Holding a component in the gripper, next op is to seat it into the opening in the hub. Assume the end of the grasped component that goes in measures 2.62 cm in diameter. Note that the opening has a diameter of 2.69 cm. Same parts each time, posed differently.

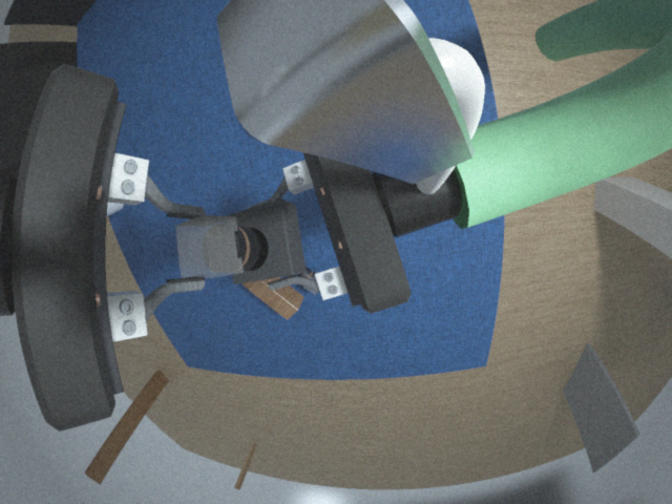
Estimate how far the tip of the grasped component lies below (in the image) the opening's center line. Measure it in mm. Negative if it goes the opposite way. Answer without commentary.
0.0
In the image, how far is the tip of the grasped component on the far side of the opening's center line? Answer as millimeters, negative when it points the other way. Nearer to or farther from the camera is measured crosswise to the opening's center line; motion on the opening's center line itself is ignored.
0.0
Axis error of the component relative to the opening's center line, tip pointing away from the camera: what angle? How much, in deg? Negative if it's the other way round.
0

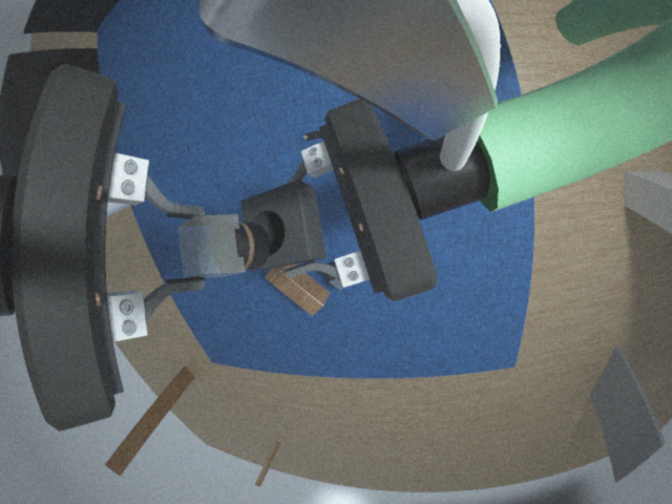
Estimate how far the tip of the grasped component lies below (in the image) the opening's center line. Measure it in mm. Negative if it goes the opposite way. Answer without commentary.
7.9
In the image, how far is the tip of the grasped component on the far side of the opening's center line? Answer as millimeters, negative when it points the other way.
0.6
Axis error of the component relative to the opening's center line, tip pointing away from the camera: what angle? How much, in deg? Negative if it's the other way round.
-11

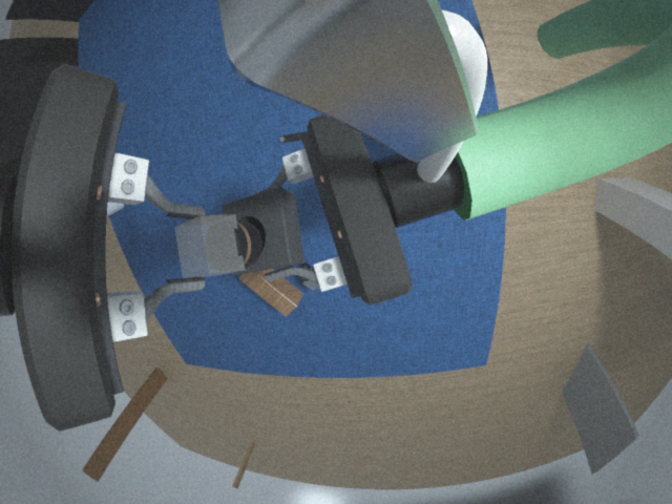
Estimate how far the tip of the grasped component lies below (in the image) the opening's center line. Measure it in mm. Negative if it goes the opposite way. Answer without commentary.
3.7
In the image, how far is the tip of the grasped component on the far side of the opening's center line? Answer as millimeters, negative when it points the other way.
-2.0
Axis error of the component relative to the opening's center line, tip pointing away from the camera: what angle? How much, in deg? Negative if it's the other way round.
-4

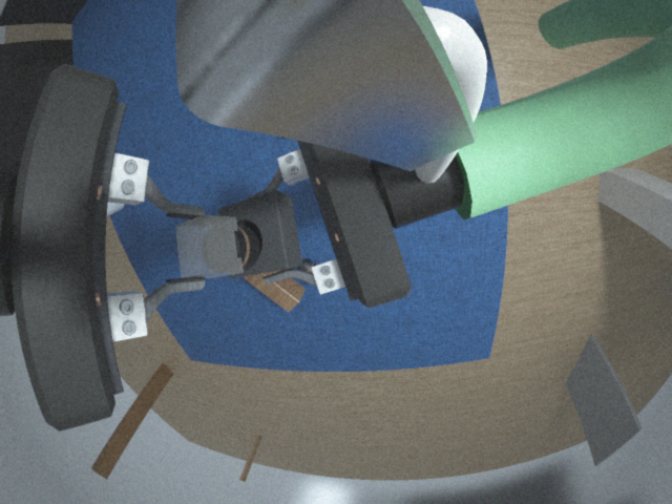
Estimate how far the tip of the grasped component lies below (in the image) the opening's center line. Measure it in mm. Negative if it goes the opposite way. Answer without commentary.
3.8
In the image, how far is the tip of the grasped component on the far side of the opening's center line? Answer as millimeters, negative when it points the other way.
-0.4
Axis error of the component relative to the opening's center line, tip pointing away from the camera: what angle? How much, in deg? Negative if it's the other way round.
1
